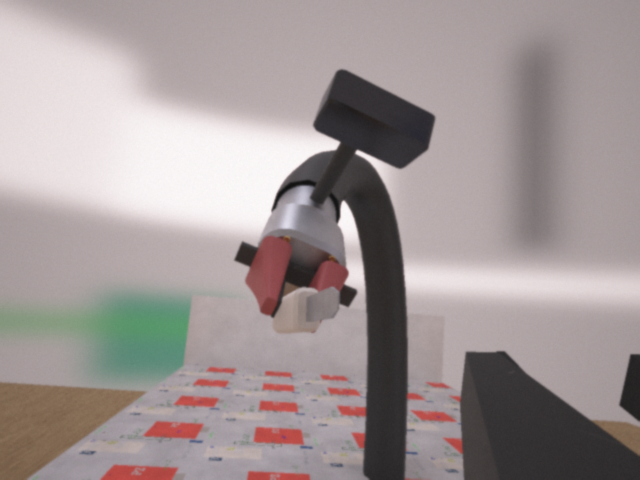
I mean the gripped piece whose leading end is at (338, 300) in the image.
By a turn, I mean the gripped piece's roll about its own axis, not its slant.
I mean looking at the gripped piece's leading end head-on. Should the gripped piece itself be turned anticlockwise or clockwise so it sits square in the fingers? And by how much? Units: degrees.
clockwise, 19 degrees
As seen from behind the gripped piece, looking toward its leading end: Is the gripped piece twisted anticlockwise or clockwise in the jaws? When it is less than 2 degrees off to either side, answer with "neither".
clockwise
